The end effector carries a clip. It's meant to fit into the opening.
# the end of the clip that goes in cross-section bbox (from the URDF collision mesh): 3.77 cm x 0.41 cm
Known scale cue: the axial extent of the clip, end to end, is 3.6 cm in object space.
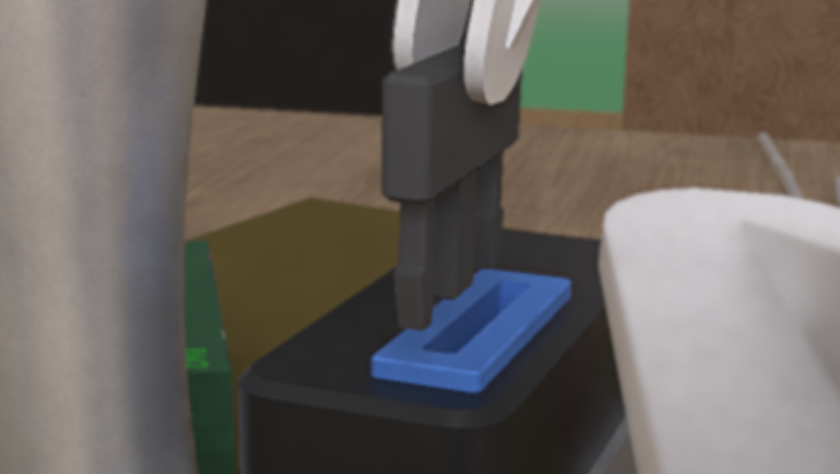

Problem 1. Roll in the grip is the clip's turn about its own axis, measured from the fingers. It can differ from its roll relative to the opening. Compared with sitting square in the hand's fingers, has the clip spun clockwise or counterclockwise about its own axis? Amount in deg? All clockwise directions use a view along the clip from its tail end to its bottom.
counterclockwise, 1°

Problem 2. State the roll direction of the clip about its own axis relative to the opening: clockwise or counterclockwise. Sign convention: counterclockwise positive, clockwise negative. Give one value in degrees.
0

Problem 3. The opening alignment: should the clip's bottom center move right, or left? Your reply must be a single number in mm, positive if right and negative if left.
5

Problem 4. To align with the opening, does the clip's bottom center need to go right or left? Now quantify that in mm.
right, 5 mm

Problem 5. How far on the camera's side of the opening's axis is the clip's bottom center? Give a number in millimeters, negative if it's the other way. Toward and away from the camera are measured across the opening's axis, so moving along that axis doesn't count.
14

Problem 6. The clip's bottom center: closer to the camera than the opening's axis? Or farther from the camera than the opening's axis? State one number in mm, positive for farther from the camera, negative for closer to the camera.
-14

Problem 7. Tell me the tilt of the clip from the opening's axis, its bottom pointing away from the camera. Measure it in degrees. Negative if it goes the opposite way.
2

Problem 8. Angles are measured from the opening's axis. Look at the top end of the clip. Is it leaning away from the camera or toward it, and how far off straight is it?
Toward the camera, 2 degrees
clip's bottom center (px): (451, 292)
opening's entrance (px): (480, 314)
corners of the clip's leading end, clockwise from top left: (396, 327), (475, 258), (500, 262), (423, 331)
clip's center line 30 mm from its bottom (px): (457, 95)
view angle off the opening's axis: 72°
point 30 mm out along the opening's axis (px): (485, 131)
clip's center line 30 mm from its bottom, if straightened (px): (455, 94)
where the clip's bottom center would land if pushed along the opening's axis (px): (450, 341)
